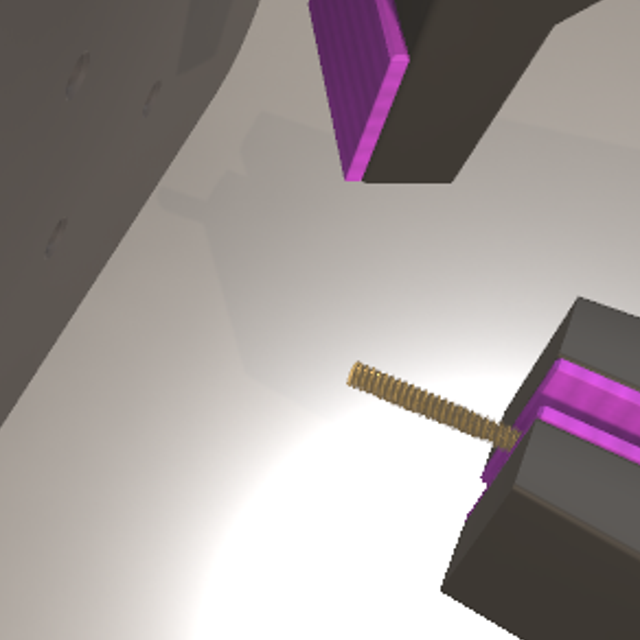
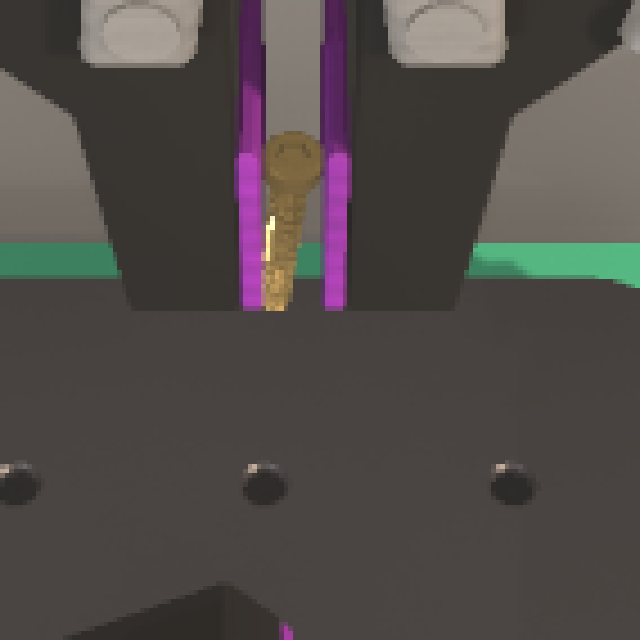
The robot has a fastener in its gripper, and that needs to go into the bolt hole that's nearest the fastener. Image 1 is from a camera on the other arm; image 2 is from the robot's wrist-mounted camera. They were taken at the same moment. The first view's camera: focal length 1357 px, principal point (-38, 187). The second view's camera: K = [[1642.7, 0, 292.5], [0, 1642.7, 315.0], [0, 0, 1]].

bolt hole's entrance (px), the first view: (56, 237)
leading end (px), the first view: (352, 372)
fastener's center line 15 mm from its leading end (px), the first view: (494, 433)
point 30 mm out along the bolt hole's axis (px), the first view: (302, 351)
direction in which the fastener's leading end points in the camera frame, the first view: [-0.82, -0.34, 0.46]
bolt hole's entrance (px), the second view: (264, 484)
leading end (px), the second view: (273, 297)
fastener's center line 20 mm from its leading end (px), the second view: (290, 176)
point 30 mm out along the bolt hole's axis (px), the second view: (259, 317)
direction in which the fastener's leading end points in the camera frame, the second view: [-0.08, 0.45, 0.89]
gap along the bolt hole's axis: 35.6 mm
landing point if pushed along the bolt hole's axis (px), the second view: (276, 500)
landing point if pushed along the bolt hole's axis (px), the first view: (52, 235)

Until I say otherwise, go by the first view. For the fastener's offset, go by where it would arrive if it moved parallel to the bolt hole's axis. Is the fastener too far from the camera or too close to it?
Too close to the camera, by 2.3 mm.

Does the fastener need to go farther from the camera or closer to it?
Farther from the camera, by 2.3 mm.

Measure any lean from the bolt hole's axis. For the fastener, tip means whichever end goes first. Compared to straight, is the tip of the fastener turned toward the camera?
No

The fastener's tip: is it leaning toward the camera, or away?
away

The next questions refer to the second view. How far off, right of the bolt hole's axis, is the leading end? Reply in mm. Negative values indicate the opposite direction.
1.3

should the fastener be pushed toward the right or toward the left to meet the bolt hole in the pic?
toward the left
